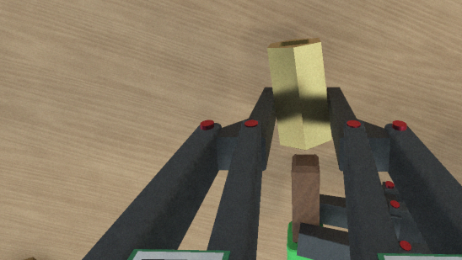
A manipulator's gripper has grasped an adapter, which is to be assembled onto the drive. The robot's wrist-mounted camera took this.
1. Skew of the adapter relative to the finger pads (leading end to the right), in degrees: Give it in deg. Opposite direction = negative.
+6

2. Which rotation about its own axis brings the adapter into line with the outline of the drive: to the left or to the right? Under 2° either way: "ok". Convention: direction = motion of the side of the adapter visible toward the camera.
ok

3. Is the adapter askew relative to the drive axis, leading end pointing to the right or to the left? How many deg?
Right, 6°

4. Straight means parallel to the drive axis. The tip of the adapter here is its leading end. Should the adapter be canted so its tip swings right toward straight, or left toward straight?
Left

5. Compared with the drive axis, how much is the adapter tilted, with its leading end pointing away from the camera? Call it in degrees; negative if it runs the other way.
-4

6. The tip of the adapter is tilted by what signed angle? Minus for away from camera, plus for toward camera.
+4°

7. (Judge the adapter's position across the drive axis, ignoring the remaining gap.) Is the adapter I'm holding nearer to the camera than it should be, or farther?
It's farther than it should be.

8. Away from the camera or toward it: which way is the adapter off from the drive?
away

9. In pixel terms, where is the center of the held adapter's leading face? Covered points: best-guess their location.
x=305, y=136

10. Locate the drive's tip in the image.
x=305, y=160

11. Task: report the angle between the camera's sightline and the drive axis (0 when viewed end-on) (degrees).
56°

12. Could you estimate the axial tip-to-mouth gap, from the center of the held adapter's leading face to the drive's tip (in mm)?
10.4 mm

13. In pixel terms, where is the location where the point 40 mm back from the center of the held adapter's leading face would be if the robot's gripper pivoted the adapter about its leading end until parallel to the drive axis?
x=305, y=53

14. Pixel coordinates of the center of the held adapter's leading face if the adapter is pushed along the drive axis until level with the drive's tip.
x=305, y=155
